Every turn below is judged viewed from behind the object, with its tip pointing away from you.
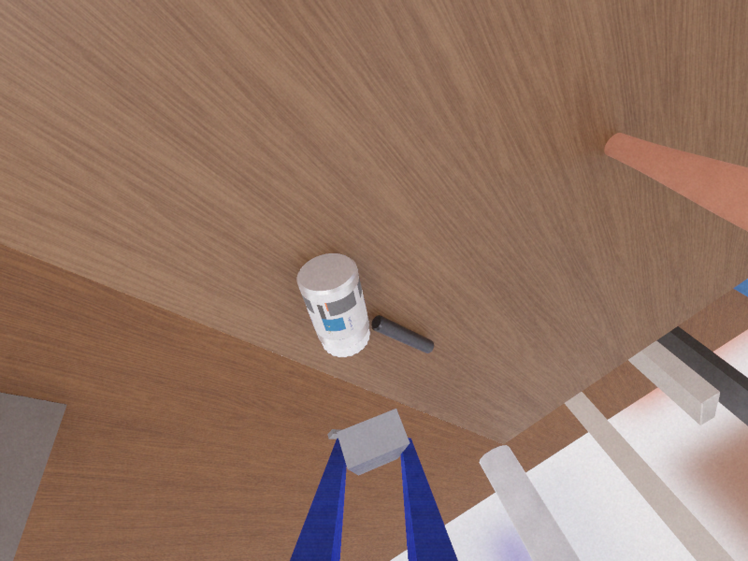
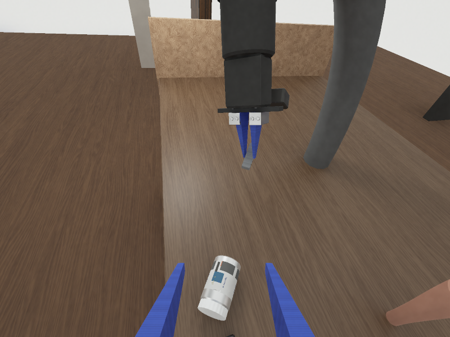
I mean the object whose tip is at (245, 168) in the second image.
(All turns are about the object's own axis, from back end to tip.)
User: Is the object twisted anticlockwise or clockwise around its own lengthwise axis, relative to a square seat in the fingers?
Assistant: anticlockwise
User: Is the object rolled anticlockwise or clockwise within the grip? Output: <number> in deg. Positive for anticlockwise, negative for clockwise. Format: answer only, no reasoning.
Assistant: 21
